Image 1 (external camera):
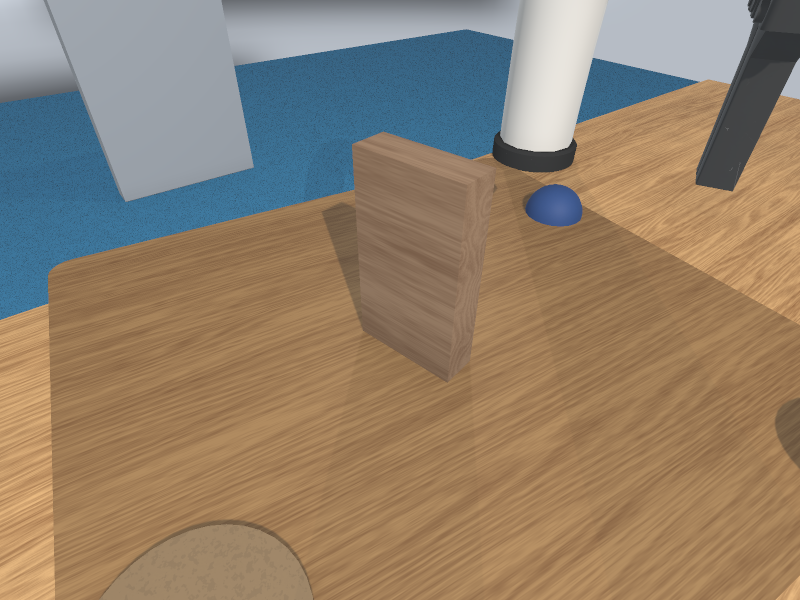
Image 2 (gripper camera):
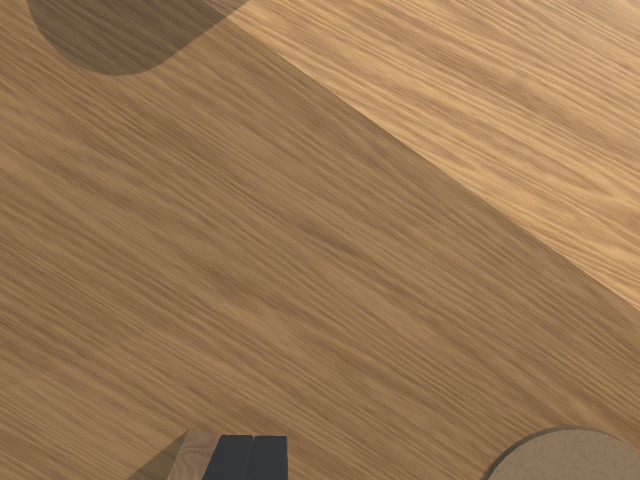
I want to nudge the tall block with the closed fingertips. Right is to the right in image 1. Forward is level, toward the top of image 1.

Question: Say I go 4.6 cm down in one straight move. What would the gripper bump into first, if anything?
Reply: Nothing
